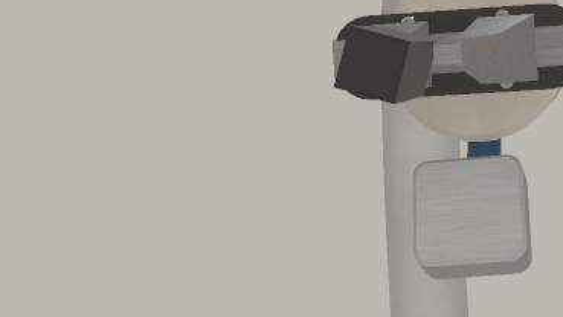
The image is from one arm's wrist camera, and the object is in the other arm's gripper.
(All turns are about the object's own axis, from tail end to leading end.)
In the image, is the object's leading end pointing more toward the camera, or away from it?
toward
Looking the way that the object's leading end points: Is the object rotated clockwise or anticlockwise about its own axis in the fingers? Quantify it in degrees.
anticlockwise, 18.5°
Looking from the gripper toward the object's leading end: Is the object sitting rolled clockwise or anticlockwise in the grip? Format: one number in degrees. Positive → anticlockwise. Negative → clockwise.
18.5
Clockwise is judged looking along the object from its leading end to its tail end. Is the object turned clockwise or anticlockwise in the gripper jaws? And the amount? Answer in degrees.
clockwise, 18.5°
